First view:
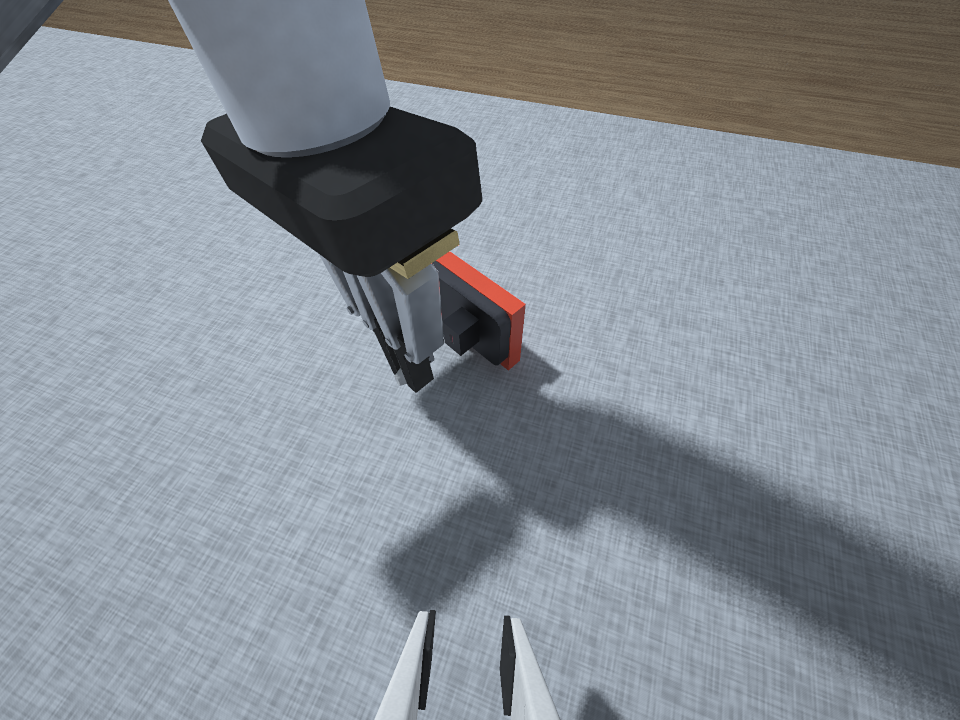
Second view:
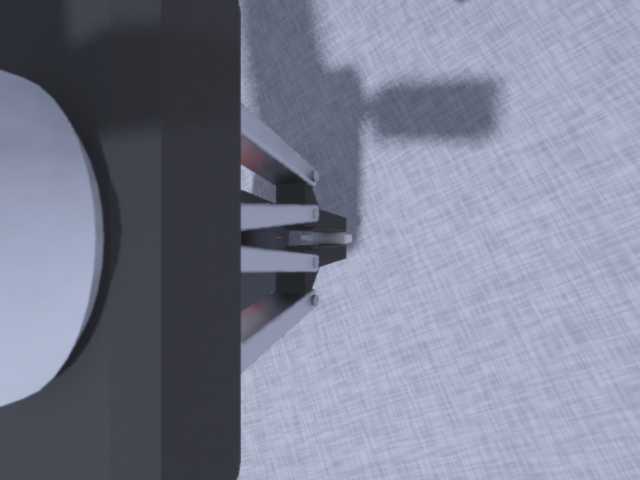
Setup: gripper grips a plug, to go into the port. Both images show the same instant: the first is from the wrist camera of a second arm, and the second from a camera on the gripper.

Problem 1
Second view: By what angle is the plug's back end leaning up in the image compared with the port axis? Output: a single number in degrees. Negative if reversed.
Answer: -1.0

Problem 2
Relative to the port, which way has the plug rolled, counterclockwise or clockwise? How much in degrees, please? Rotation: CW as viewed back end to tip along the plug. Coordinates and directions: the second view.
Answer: counterclockwise, 7.9°
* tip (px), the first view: (432,354)
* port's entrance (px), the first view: (451,339)
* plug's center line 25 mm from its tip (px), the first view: (397,380)
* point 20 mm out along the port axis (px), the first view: (425,359)
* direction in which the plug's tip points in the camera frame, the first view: [0.72, -0.57, 0.39]
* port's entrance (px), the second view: (279,237)
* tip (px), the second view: (304,237)
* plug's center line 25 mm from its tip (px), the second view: (348,238)
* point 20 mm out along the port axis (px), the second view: (312,237)
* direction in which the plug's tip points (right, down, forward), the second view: [-0.91, -0.02, 0.41]
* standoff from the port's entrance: 15 mm
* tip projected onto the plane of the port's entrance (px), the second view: (280,237)
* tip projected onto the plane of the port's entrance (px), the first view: (451,340)
